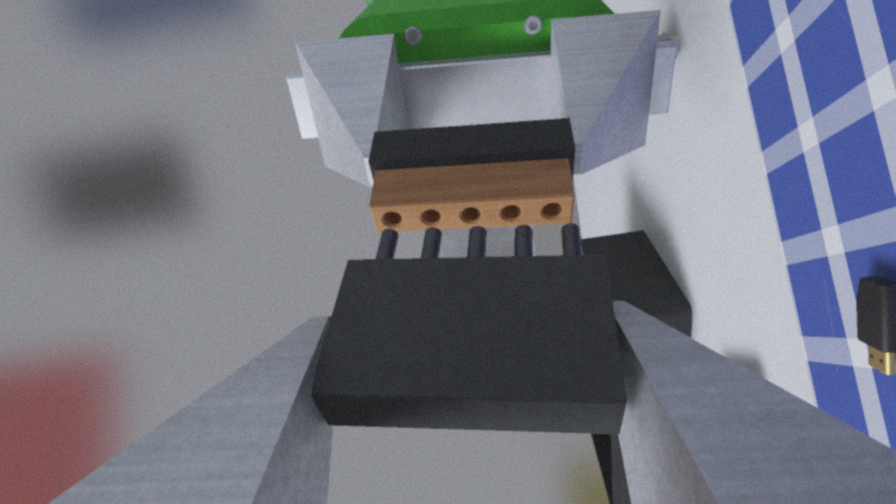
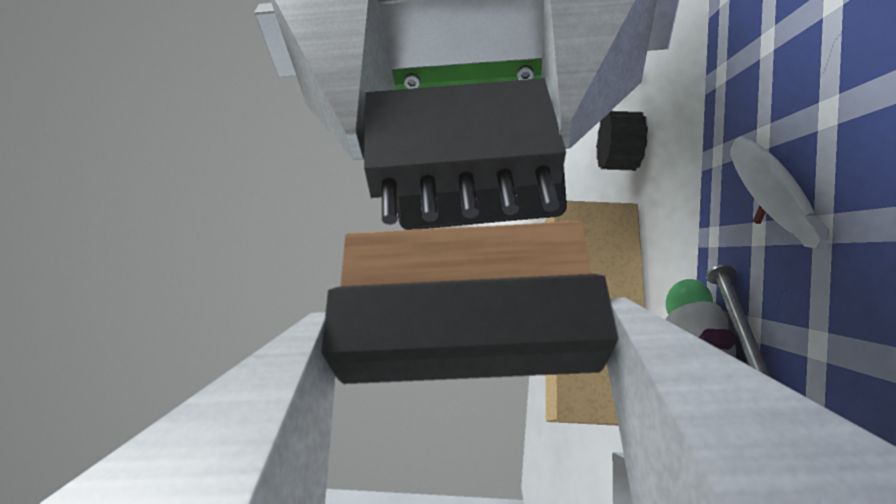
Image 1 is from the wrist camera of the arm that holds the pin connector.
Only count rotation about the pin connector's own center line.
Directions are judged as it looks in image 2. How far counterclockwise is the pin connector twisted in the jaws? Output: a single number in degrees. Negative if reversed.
-4
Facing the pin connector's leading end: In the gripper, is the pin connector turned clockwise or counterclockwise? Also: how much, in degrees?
4 deg clockwise
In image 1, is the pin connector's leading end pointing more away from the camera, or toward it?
away
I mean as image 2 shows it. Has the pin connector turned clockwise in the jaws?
yes
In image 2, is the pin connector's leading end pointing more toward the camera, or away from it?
toward
